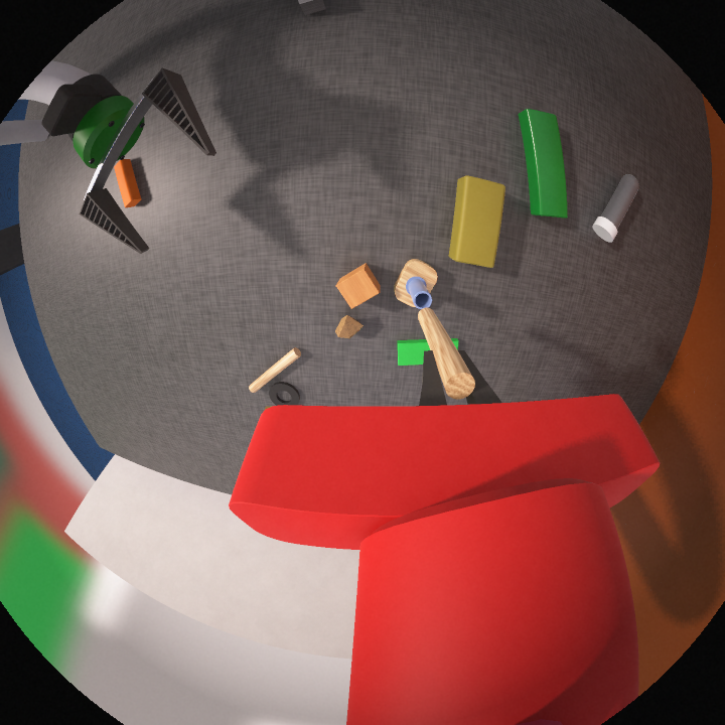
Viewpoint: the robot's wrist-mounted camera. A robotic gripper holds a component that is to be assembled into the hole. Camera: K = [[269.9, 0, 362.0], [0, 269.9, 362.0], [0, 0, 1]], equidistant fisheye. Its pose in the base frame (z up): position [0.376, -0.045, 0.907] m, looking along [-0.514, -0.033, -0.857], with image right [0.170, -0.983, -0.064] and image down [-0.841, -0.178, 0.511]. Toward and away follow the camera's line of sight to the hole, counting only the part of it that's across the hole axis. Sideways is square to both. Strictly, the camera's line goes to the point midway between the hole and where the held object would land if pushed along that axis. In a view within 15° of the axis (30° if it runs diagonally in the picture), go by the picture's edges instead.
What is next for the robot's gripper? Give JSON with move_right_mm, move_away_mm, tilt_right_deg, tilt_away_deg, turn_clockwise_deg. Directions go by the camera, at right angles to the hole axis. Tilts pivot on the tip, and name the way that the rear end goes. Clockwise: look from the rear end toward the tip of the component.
{"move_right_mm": 2.1, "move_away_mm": -0.1, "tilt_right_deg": -2, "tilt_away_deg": 4, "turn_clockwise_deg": 0}
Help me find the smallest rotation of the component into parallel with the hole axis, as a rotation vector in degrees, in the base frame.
[1, -4, 0]
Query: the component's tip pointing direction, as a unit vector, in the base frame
[-0.07, -0.02, -1.00]
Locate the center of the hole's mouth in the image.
[422, 300]
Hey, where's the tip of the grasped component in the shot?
[426, 316]
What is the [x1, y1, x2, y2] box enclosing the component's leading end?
[417, 307, 434, 324]
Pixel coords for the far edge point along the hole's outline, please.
[425, 307]
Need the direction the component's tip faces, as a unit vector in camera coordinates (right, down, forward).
[0.07, -0.45, 0.89]
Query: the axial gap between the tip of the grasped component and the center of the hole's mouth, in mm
29.8 mm
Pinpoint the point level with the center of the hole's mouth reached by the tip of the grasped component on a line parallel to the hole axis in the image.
[420, 301]
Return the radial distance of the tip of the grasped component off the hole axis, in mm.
2.1 mm
